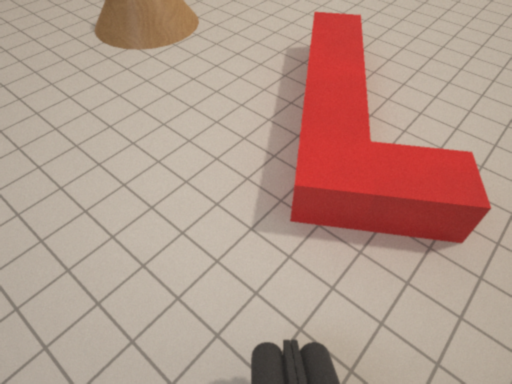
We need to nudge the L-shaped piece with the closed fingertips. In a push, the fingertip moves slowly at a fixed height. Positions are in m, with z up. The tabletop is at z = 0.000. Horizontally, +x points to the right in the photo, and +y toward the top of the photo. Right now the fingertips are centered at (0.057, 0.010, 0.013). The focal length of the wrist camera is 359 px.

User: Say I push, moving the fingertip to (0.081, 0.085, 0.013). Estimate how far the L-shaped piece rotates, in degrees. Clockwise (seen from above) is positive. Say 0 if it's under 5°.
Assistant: 0

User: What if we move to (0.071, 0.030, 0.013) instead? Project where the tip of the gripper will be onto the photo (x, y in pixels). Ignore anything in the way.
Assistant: (327, 304)
